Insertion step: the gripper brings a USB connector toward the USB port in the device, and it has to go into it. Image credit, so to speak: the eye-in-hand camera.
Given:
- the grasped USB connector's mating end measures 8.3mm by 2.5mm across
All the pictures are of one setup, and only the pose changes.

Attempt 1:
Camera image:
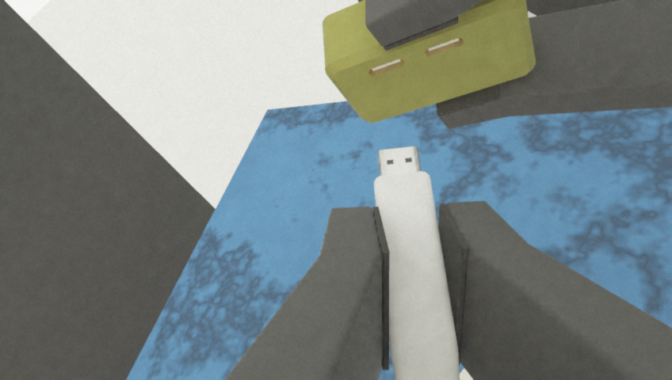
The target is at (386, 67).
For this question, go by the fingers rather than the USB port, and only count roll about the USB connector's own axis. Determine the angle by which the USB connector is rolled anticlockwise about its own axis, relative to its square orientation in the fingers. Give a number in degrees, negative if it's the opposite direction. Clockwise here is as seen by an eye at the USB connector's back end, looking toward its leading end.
+7
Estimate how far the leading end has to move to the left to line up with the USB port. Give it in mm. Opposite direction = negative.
0.0
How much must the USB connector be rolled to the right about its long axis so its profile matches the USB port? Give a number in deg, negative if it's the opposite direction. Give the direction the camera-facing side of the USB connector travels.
-18
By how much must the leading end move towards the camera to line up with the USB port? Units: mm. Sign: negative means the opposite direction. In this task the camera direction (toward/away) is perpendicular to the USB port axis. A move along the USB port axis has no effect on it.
-0.1
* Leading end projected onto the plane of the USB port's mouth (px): (386, 67)
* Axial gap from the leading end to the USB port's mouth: 21.6 mm

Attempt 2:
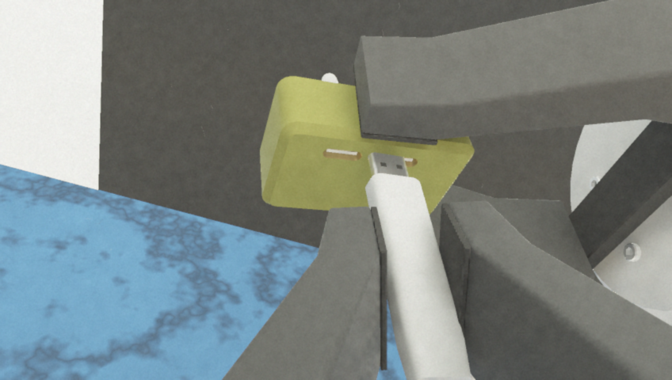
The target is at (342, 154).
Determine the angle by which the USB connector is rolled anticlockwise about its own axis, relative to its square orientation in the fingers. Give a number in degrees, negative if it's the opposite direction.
-22
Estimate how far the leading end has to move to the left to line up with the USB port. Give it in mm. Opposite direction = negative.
+8.7
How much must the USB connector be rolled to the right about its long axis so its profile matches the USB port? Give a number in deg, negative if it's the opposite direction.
-3
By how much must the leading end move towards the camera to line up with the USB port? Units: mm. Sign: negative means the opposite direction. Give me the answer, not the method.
+2.5
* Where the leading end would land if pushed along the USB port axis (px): (384, 152)
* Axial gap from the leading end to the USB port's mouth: 1.3 mm

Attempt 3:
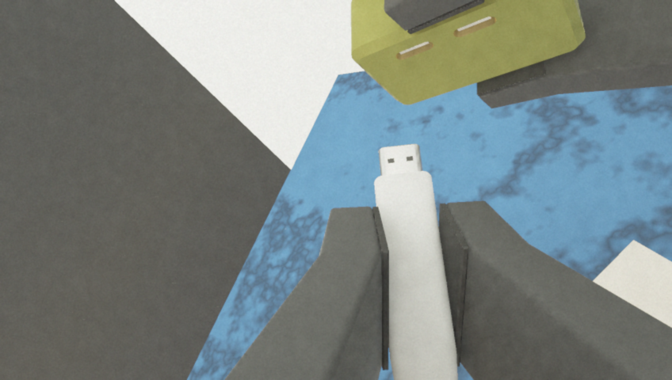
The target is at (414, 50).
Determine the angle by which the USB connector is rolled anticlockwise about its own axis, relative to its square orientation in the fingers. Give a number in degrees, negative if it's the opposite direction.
+8
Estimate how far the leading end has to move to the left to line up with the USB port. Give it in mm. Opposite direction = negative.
-4.3
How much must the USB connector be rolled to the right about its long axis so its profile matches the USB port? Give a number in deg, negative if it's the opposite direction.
-26
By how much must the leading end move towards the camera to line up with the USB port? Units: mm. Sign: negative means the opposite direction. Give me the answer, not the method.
+2.1
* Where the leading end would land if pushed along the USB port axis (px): (394, 59)
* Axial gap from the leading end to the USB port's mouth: 21.6 mm

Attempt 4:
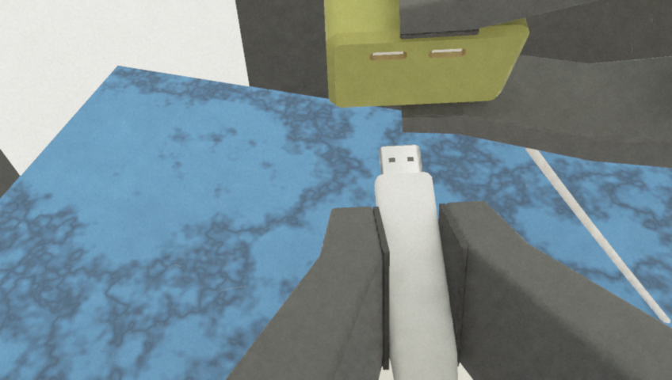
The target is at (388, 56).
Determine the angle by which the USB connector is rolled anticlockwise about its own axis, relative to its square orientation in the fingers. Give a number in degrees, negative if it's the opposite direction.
0
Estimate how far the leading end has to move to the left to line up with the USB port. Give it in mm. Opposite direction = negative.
0.0
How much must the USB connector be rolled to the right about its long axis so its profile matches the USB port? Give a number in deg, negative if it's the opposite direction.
0
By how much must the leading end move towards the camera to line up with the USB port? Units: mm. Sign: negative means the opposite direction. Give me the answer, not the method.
0.0
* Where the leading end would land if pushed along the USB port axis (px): (388, 56)
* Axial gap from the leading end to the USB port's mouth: 23.5 mm

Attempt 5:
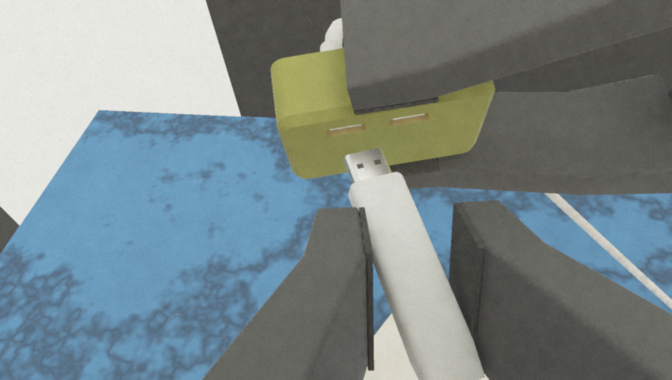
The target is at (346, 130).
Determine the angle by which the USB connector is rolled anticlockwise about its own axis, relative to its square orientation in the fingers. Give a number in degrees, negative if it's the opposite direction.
-7
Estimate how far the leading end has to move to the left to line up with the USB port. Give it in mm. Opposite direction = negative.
+2.3
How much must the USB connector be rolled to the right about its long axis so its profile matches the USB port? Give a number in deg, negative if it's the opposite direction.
-10
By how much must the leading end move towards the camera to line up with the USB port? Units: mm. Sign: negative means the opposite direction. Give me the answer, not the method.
+0.8
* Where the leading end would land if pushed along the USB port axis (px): (357, 130)
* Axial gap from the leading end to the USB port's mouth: 5.6 mm

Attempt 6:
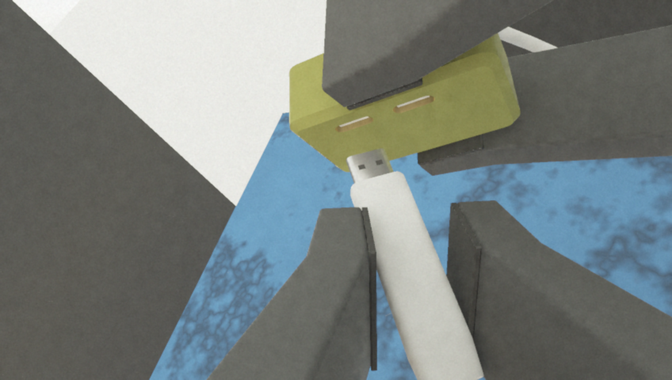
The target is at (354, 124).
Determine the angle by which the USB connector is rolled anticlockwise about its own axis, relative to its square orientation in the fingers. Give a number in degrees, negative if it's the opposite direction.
0
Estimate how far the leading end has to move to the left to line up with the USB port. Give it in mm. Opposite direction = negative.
+1.8
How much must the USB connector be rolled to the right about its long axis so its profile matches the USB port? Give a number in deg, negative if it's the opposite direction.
-28
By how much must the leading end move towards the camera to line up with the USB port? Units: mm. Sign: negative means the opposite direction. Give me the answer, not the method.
+1.0
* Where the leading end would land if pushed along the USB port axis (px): (362, 126)
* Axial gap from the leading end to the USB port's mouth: 6.7 mm

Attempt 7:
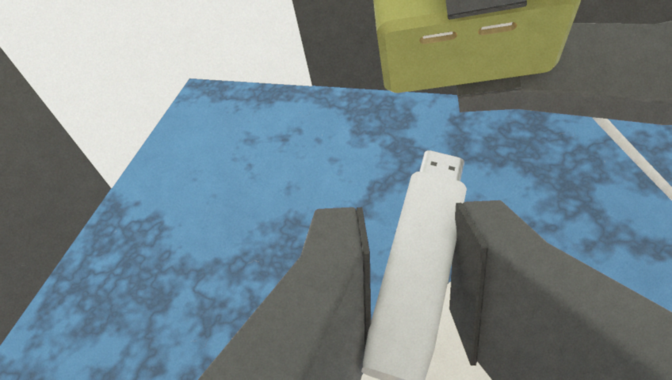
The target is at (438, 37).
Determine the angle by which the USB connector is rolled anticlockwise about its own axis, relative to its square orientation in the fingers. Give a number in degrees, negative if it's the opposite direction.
-2
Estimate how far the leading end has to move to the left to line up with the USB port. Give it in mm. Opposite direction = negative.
-2.8
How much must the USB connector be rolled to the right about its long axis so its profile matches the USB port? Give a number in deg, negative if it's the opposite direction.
-10
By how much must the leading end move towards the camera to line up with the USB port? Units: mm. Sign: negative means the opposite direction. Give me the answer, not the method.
+1.5
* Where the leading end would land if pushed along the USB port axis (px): (426, 45)
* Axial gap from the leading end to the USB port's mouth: 29.8 mm

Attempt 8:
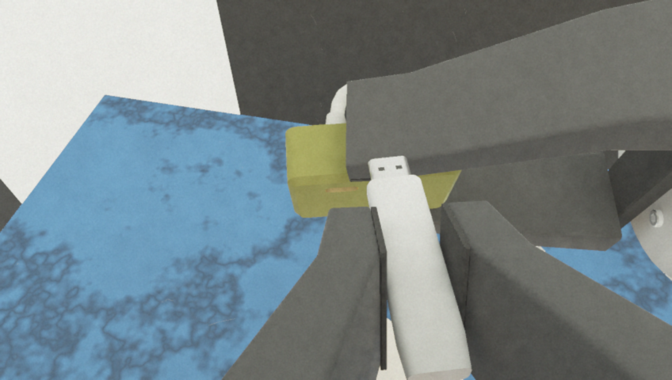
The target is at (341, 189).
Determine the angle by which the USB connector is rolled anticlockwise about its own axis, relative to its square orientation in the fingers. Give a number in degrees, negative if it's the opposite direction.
+1
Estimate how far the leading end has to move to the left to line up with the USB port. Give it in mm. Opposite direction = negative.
+11.2
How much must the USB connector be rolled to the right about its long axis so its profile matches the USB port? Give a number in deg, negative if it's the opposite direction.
0
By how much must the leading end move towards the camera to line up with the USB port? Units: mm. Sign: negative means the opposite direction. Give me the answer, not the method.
-21.0
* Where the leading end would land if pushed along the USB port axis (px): (385, 146)
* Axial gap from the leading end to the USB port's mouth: 3.5 mm
